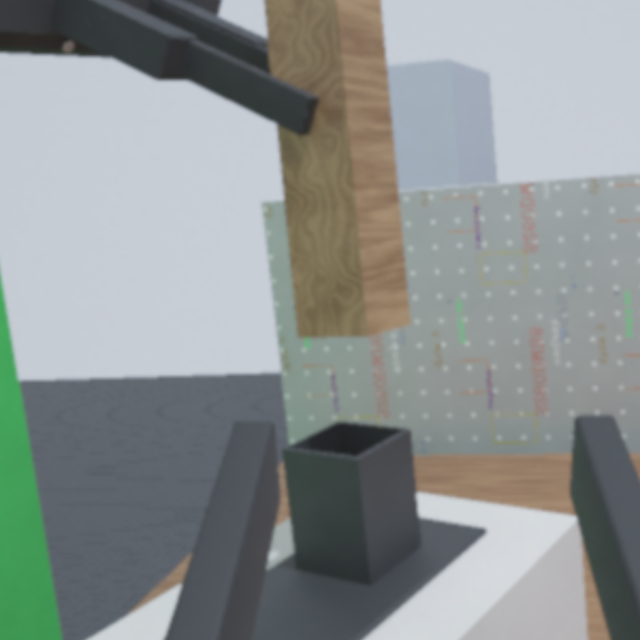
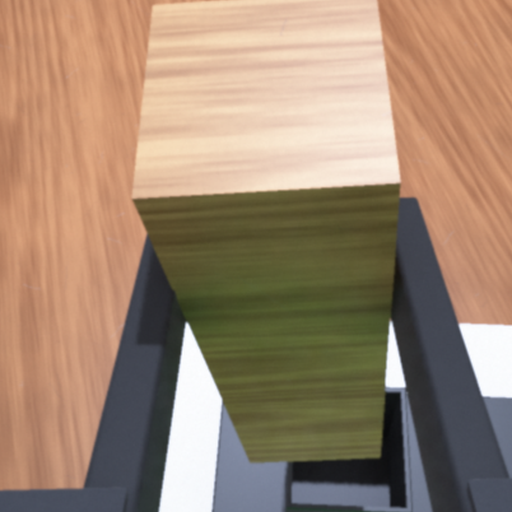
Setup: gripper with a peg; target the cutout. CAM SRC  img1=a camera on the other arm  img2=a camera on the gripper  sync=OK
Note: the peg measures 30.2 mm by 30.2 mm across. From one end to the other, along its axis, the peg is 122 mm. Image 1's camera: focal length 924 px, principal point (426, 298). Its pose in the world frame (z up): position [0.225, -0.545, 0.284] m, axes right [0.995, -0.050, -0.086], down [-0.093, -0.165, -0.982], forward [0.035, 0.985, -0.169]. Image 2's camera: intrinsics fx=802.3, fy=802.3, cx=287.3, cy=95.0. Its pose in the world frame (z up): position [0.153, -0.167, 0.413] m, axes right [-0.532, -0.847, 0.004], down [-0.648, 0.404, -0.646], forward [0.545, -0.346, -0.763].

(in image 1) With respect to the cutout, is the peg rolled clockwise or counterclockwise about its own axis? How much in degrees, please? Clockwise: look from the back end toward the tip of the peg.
Counterclockwise, 4°
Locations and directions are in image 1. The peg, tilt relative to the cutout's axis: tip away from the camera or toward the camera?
Toward
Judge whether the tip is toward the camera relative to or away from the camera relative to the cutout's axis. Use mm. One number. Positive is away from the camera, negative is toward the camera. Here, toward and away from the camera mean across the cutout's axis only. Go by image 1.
8.7
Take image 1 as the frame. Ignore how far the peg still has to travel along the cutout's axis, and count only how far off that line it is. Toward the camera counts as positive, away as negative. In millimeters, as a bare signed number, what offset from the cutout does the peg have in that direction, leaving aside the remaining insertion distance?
-8.7
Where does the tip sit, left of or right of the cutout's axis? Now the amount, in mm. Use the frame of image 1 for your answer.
Right, 7.0 mm
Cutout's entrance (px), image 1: (347, 438)
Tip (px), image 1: (355, 331)
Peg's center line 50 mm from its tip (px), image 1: (342, 195)
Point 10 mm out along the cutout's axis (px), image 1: (344, 411)
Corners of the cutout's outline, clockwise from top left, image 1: (287, 447), (338, 421), (405, 429), (356, 456)
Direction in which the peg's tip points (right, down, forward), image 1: [0.09, 0.99, 0.08]
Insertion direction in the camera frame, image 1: [0.09, 0.98, 0.17]
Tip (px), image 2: (312, 393)
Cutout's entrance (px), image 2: (348, 445)
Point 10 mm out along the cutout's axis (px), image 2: (350, 433)
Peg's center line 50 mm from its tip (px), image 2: (299, 313)
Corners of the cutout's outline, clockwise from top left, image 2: (295, 387), (401, 391), (407, 508), (291, 503)
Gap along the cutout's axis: 37.6 mm
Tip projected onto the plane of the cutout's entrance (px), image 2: (308, 442)
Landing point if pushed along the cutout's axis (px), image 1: (365, 428)
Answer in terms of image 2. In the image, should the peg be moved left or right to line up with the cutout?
Right
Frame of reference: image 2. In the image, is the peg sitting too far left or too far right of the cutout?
Left
